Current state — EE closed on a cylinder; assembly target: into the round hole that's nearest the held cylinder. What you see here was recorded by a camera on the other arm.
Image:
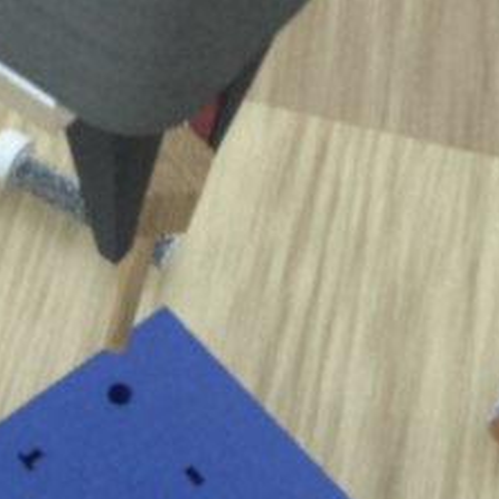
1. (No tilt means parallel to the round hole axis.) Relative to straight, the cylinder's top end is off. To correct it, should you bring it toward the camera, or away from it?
toward

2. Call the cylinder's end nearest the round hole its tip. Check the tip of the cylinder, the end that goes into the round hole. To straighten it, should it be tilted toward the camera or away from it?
Away from it

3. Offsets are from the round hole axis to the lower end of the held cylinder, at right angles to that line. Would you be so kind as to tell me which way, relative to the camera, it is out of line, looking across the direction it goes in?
Away from the camera

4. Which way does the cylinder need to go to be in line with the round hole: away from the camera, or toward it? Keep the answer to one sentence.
It needs to go toward the camera.

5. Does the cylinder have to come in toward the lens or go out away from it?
in

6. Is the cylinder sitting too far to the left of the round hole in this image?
Yes
